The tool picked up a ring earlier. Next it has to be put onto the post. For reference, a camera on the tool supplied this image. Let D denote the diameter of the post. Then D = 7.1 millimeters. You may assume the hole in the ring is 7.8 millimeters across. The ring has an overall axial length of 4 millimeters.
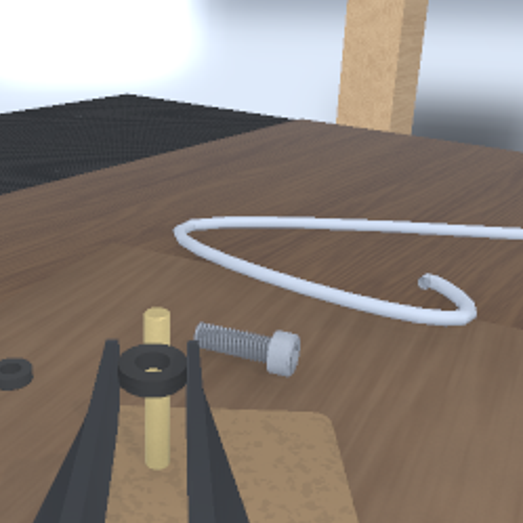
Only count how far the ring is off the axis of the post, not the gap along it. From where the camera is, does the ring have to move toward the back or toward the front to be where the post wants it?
back
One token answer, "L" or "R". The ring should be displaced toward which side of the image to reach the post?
R
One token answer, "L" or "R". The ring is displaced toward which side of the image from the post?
L
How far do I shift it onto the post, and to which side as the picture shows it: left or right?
1.1 mm to the right
